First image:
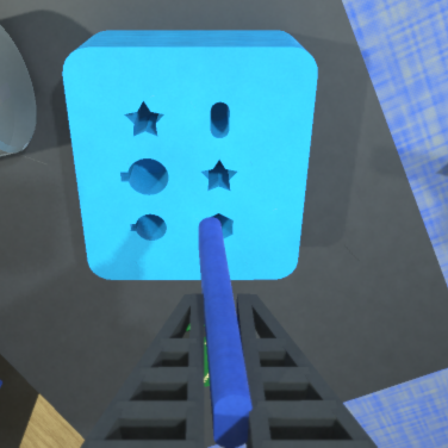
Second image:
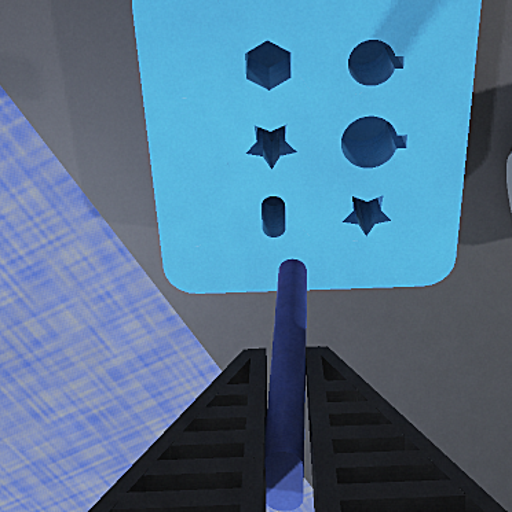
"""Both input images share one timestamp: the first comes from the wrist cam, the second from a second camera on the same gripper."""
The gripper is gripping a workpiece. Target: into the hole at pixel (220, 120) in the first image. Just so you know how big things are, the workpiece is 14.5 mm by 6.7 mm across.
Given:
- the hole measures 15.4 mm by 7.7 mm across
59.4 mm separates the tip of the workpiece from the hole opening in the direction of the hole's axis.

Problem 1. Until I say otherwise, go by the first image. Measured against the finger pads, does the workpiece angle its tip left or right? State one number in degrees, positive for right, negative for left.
-3
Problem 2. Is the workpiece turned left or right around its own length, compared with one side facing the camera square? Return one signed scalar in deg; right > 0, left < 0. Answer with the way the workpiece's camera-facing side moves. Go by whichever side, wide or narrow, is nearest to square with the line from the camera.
6
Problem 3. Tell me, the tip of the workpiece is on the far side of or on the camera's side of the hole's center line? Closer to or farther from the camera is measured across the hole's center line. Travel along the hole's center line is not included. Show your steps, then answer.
The first image: tip at (209, 237), hole at (220, 120)
The second image: tip at (293, 284), hole at (273, 217)
Let g be the gap along the axis, d the offset away from the first image's camera, and s the offset to the right in the first image
s ≈ -5.8 mm
In the first image it looks 34.1 mm out along the axis: 0.34 g + 0.94 d + 0.04 s = 34.1
In the second image it looks 16.2 mm out along the axis: 0.5 g - 0.86 d + 0.07 s = 16.2
Solving: g = 59.2 mm, d = 15.1 mm
=> far side
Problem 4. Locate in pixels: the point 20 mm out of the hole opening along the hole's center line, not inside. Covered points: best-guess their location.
(221, 139)
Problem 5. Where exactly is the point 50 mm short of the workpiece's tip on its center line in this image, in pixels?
(227, 385)
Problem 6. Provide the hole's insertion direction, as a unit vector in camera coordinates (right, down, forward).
[0.00, -0.42, 0.91]
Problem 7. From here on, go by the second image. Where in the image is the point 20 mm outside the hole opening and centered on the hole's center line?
(273, 250)
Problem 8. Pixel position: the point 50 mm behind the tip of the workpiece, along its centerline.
(285, 446)
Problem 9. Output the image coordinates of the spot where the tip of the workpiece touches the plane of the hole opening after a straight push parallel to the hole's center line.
(287, 174)
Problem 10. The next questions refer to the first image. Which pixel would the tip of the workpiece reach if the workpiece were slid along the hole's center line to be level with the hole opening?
(207, 155)
